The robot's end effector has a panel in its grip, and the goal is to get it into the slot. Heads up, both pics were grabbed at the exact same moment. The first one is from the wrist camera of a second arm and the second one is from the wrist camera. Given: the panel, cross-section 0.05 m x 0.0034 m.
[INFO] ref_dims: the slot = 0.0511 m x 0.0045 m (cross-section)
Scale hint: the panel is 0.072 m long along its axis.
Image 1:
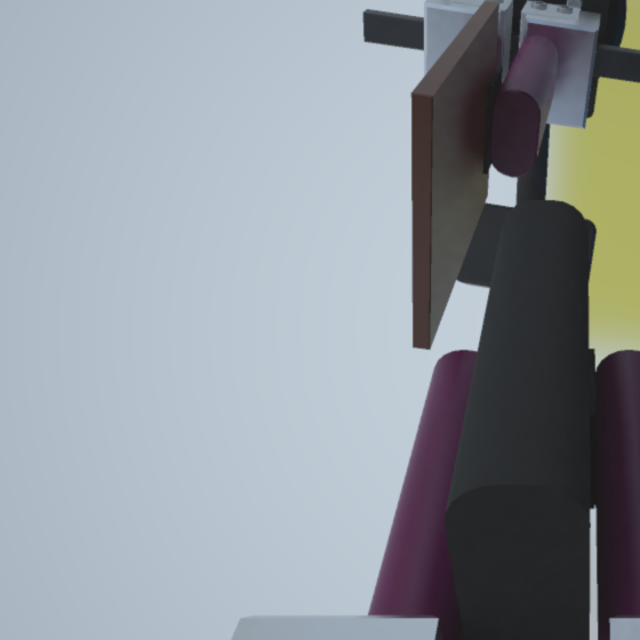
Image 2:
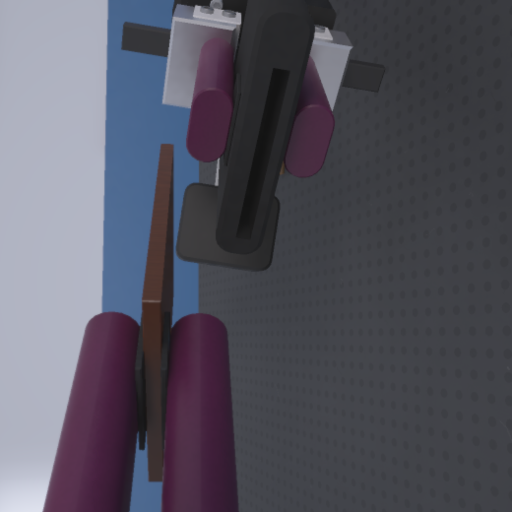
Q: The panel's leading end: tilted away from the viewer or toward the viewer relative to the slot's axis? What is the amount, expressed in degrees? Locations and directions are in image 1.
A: 0.2 degrees toward
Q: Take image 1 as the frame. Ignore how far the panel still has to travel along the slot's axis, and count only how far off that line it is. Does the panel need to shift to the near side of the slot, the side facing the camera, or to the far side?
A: far
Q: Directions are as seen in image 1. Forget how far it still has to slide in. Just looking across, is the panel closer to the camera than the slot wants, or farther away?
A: closer
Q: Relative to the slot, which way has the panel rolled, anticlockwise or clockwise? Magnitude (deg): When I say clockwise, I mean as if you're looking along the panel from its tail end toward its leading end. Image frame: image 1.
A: 7.5 degrees anticlockwise
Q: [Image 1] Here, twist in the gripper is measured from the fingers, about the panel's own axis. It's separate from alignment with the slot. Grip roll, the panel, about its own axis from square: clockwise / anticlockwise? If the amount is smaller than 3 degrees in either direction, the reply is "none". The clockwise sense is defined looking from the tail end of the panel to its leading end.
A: none
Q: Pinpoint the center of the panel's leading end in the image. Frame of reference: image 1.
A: (421,236)
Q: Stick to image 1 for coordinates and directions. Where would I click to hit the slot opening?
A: (555,350)
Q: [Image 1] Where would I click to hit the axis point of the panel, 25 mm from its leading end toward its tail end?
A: (449,179)
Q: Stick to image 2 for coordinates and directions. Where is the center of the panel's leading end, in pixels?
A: (167,224)
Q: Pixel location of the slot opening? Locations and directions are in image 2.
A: (260,161)
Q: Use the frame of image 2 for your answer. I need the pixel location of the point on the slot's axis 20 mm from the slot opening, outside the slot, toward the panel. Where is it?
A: (263,194)
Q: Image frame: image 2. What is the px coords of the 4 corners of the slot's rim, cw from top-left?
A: (273,67), (290,70), (250,239), (235,237)
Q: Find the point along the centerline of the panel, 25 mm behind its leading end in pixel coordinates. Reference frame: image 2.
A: (164,271)
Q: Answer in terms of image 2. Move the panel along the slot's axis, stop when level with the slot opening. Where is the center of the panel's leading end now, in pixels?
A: (168,219)
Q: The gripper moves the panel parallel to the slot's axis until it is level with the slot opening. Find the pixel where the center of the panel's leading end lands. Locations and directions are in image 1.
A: (418,244)
